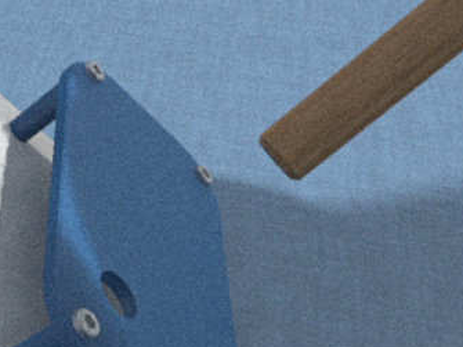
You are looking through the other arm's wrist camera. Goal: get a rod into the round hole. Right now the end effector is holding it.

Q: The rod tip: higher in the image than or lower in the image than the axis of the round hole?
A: higher
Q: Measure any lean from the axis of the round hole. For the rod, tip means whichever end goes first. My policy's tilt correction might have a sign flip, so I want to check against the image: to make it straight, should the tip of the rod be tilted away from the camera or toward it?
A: The tip should be tilted away from the camera.
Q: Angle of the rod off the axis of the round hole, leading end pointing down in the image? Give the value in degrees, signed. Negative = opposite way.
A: +7
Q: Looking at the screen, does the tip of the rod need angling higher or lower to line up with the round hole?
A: Higher
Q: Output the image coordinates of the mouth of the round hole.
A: (118, 294)
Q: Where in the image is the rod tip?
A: (275, 161)
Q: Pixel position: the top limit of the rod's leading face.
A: (259, 142)
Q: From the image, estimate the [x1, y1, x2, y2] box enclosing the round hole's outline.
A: [100, 270, 136, 318]
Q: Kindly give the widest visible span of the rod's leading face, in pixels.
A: 49
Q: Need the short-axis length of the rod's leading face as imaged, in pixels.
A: 3
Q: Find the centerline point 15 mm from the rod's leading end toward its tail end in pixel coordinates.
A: (374, 81)
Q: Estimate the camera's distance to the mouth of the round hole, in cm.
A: 14.6 cm
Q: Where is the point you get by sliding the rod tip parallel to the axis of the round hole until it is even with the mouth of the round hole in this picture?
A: (103, 270)
